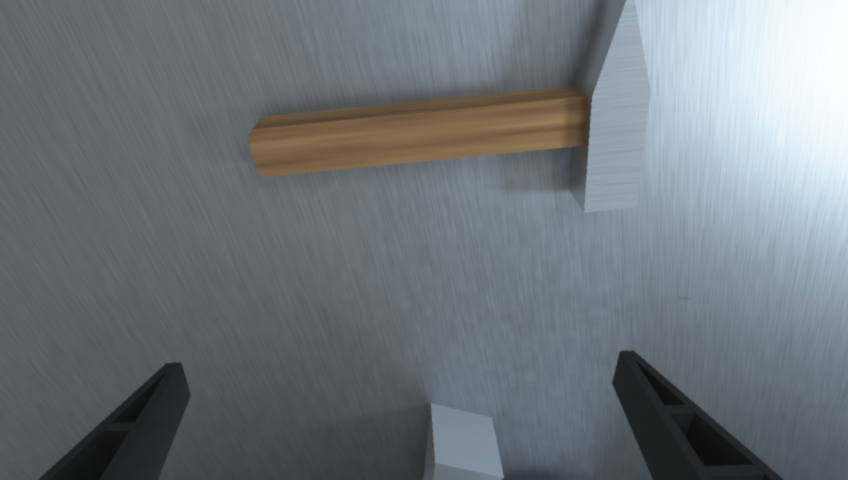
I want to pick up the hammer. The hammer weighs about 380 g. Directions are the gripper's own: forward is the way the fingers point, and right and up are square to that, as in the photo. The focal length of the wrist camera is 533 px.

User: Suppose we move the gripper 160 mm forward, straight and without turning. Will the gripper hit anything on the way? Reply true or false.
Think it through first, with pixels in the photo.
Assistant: Path of the gripper's tip: [404, 373] to [400, 122]
Height above the table: 167 mm to 6 mm
After 148 mm, a finger hits the hammer at [495, 120].
Answer: true

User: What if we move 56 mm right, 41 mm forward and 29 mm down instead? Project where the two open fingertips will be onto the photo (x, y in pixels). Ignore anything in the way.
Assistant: [454, 344] and [734, 337]

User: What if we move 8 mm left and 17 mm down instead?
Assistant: [165, 443] and [564, 430]

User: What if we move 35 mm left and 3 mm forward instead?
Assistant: [6, 371] and [435, 360]

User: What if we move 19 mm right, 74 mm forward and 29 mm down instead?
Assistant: [337, 283] and [577, 278]

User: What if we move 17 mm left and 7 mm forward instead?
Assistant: [111, 355] and [521, 344]

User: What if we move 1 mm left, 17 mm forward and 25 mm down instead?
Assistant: [230, 405] and [568, 395]
